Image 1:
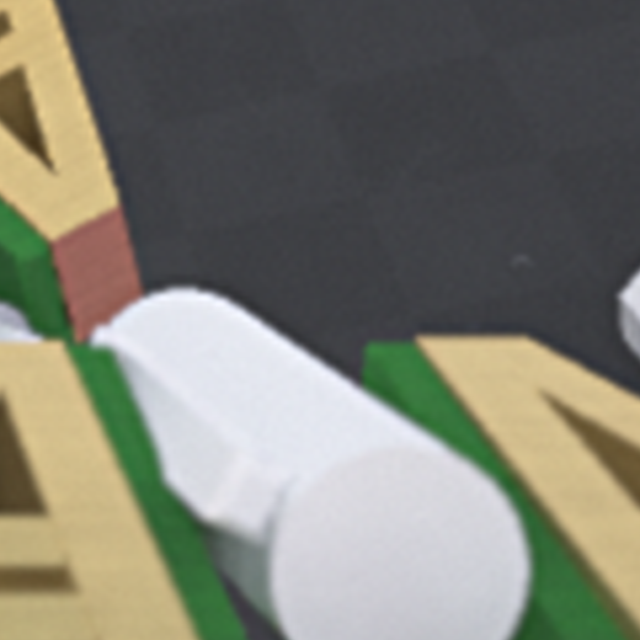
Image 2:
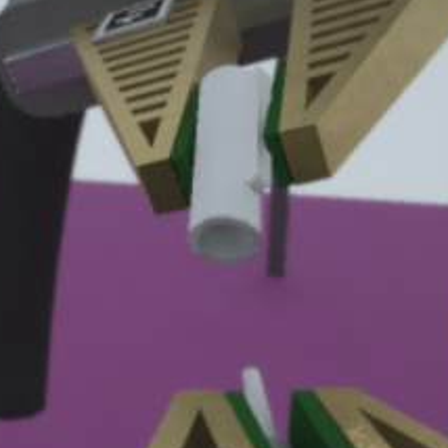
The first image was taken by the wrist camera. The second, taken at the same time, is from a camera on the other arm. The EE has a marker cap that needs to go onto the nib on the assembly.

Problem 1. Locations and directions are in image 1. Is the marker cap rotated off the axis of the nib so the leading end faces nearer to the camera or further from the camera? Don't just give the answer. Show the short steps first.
Leading end at (180, 383)
30 mm back along its center line: (368, 546)
If it were straight, that would be at (477, 442)
The difference has a component of 83.5 px nearer to the camera
At about 23.88 px/mm, that's 83.5 / 23.88 = 3.5 mm
Its back end leans asin(3.5 / 30) = 7° that way, so its leading end points further from the camera
Answer: further

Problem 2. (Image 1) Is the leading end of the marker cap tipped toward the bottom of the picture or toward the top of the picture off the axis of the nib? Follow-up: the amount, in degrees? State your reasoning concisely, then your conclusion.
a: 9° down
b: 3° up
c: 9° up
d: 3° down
Leading end at (180, 383)
30 mm back along its center line: (368, 546)
If it were straight, that would be at (477, 442)
The difference has a component of 123.4 px toward the bottom of the picture
At about 25.76 px/mm, that's 123.4 / 25.76 = 4.8 mm
Its back end leans asin(4.8 / 30) = 9° that way, so its leading end points toward the top of the picture
Answer: c
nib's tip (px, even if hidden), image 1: (44, 357)
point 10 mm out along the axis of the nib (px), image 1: (105, 369)
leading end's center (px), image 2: (224, 241)
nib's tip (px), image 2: (250, 372)
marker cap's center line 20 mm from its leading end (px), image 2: (228, 145)
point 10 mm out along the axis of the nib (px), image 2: (237, 306)
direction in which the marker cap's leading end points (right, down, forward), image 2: [-0.16, 0.72, -0.68]
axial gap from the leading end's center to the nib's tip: 21.0 mm
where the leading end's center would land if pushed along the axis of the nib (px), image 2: (251, 371)
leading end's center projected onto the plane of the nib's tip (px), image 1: (43, 356)

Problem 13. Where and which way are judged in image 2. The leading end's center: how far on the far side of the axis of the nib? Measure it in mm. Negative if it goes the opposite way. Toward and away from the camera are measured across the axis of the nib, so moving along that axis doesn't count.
-0.1
